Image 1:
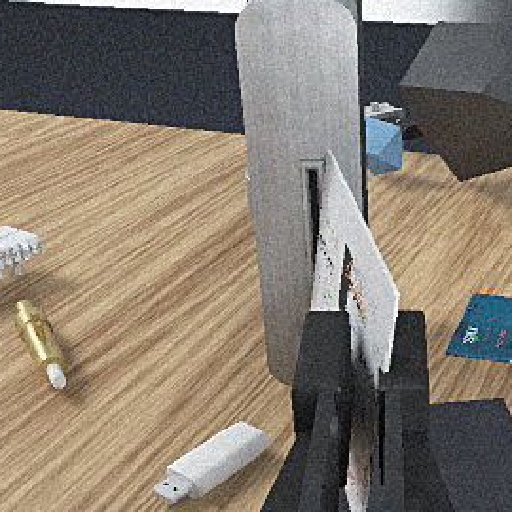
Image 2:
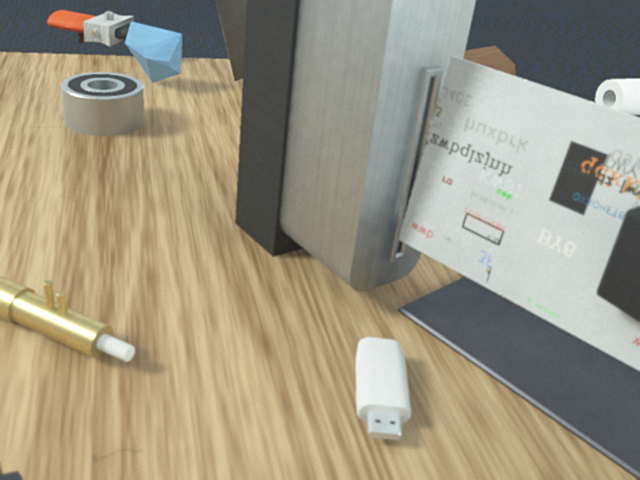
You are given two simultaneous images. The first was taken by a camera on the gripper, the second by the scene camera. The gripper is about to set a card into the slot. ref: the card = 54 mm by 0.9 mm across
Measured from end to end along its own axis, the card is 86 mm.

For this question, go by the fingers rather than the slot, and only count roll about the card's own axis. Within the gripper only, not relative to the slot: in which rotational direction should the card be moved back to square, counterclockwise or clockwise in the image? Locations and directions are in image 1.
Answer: Counterclockwise
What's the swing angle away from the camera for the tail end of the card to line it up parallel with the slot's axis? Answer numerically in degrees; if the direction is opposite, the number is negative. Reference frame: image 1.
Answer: 1
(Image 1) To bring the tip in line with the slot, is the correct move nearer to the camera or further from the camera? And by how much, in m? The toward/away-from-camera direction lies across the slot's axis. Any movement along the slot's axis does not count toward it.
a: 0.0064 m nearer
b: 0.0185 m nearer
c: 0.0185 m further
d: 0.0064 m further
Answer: d
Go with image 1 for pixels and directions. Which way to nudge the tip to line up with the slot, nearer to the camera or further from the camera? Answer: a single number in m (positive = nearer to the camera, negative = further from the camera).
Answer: -0.0064
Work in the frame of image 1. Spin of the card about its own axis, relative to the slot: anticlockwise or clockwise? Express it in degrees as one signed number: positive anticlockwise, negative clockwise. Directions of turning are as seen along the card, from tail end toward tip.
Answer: -9
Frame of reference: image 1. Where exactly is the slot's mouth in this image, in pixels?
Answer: (318, 268)
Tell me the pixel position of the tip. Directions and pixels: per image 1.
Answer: (318, 247)
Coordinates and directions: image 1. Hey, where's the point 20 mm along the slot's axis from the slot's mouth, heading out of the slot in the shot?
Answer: (314, 301)
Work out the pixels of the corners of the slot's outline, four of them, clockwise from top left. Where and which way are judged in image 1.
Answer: (308, 172), (316, 172), (326, 353), (319, 353)
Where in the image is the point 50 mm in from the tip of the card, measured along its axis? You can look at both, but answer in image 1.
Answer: (347, 335)
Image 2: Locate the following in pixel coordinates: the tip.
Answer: (423, 152)
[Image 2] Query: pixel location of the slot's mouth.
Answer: (416, 172)
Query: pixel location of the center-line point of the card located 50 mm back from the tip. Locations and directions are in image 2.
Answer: (591, 226)
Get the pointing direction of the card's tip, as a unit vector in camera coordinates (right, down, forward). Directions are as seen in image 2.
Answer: [-0.71, -0.42, 0.57]
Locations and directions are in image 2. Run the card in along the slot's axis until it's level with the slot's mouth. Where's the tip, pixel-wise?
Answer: (421, 151)
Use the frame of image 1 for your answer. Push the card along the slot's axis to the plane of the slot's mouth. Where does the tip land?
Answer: (318, 246)
